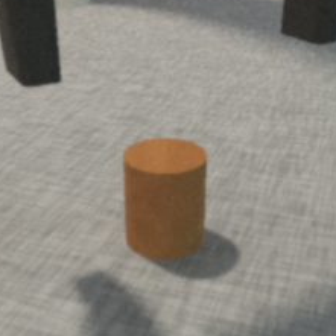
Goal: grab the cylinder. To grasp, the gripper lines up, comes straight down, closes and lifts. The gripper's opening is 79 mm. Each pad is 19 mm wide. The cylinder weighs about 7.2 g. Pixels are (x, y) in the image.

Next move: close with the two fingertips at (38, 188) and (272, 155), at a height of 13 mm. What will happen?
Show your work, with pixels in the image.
Way in: clear.
The fingers overlap it by 15 mm from their tips.
They only catch its edge, so the first finger pushes it aside.
Answer: A finger catches its edge, and pushes it aside.
